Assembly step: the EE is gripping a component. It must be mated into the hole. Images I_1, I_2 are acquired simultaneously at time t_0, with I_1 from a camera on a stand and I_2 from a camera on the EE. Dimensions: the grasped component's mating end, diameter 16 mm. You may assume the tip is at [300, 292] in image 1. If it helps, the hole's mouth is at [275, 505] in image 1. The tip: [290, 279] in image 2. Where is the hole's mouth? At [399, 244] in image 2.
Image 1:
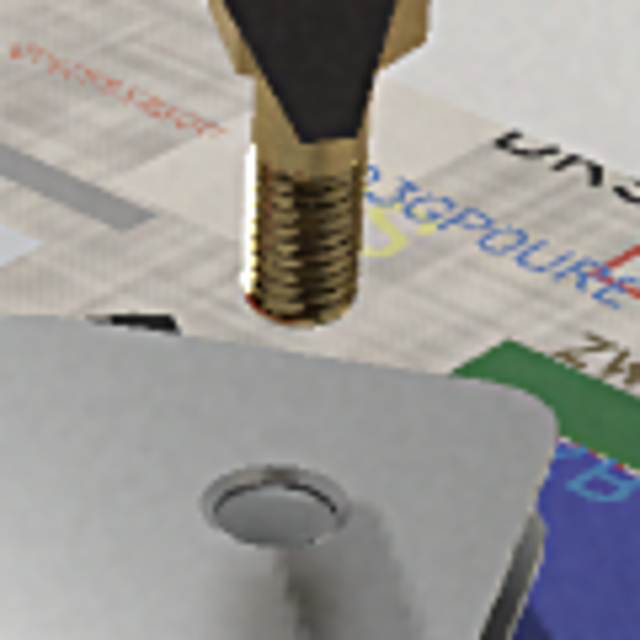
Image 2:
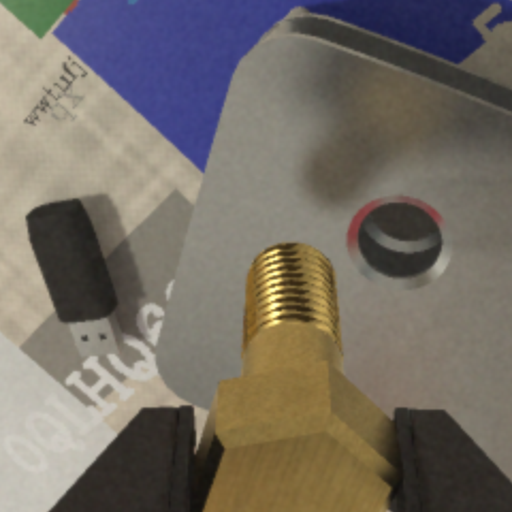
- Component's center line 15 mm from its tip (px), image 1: [305, 208]
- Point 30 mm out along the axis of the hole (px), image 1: [287, 316]
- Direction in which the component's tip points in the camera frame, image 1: [0.09, 0.62, 0.78]
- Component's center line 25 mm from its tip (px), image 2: [292, 359]
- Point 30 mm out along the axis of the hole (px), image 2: [383, 320]
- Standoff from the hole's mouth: 23.7 mm
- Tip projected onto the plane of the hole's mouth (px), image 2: [313, 223]
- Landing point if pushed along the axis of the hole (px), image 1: [290, 439]
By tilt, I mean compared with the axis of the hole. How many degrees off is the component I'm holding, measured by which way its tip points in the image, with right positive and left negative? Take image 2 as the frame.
-11°
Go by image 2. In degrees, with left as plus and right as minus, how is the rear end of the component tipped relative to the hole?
-11°
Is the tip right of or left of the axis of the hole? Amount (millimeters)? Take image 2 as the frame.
17.4 mm left
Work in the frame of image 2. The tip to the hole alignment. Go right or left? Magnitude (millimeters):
17.4 mm right
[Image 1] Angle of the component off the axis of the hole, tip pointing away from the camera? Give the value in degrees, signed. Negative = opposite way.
11
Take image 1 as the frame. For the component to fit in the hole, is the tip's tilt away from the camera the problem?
Yes
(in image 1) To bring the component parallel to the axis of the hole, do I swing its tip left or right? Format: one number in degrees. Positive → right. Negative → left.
0
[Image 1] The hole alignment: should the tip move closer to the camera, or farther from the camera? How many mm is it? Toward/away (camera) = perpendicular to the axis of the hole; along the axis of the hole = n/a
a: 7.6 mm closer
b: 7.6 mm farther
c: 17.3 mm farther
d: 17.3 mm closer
d
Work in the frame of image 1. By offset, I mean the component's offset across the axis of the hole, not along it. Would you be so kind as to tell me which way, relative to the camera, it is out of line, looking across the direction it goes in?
Away from the camera
